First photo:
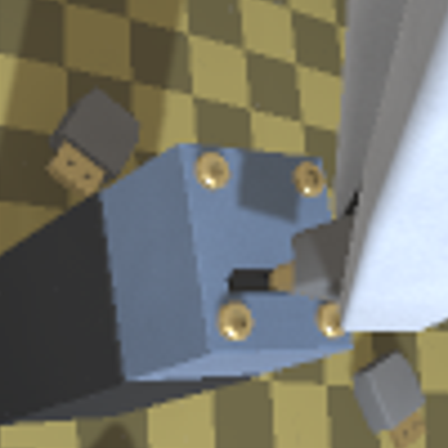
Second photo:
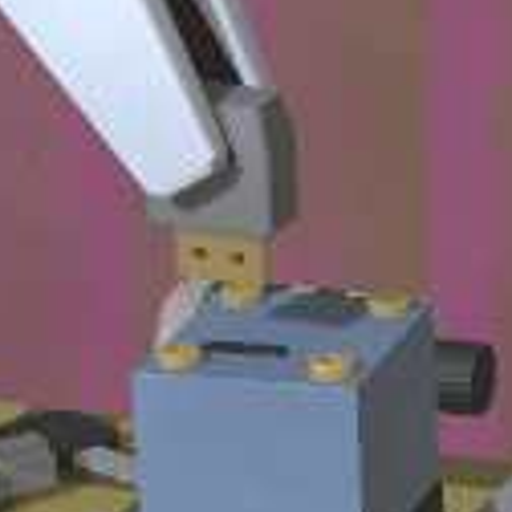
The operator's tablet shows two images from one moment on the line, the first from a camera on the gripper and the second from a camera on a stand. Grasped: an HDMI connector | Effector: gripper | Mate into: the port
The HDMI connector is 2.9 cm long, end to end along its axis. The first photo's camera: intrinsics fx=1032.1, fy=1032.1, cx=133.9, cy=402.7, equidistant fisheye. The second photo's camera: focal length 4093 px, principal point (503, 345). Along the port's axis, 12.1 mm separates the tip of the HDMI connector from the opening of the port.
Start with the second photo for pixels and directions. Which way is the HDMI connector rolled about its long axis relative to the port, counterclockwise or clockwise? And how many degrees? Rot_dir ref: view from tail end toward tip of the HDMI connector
clockwise, 9°
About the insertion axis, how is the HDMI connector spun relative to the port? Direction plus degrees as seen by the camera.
CW 9°
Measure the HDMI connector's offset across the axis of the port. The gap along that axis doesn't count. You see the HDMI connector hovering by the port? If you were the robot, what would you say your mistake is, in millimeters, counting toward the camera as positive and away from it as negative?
+2.7 mm
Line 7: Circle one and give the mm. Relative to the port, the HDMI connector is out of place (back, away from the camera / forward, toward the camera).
Forward, toward the camera, 2.7 mm
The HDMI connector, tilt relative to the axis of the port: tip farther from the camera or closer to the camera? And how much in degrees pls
farther, 3°
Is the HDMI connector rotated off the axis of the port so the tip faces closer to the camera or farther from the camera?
farther
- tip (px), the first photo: (300, 282)
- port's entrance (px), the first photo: (258, 281)
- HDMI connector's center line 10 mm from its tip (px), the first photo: (340, 271)
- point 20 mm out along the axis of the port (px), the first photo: (331, 252)
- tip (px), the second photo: (227, 277)
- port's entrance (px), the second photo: (244, 348)
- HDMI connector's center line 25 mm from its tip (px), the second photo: (218, 116)
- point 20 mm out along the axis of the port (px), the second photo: (237, 219)
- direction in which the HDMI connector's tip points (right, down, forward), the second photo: [0.03, 0.92, 0.39]
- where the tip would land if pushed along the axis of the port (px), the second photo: (231, 355)
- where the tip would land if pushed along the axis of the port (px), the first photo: (257, 298)
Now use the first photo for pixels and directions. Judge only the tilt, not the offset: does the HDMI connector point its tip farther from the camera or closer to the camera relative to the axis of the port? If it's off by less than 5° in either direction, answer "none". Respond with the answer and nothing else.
none
